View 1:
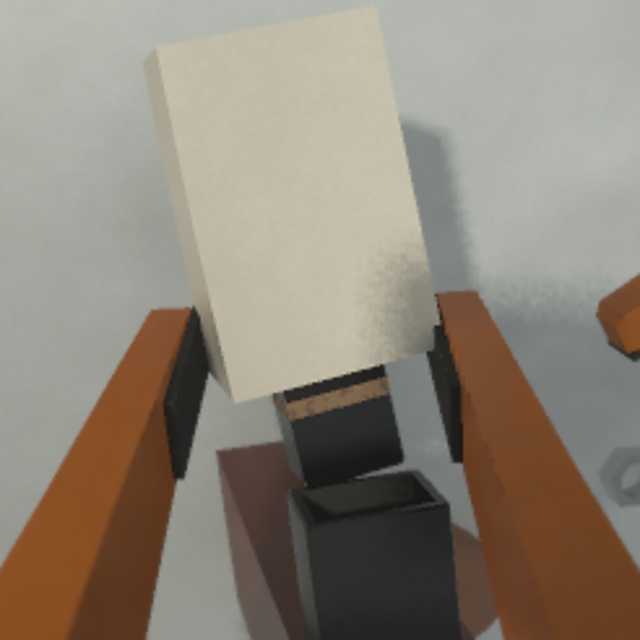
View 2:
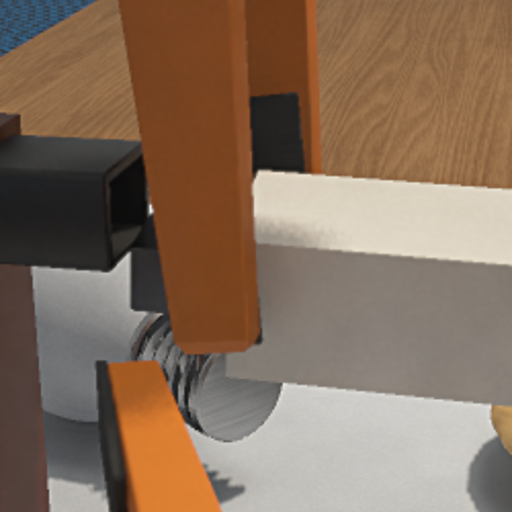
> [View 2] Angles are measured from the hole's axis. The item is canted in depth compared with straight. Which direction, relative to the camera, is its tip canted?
Toward the camera
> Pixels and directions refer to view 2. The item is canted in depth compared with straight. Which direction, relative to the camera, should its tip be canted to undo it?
Away from the camera
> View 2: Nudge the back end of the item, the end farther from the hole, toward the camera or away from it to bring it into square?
Toward the camera
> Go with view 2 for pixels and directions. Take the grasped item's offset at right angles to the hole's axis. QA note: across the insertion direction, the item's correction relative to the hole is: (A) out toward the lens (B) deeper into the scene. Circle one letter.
A
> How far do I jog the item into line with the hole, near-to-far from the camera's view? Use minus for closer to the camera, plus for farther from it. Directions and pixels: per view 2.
-3.4 mm
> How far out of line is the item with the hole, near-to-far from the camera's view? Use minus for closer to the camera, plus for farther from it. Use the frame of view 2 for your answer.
+3.4 mm
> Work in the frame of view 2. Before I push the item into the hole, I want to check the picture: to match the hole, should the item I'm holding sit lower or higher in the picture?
higher
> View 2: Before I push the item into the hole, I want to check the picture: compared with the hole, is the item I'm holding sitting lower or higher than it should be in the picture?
lower
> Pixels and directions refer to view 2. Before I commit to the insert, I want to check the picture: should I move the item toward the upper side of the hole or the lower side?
Move it toward the upper side in the picture.
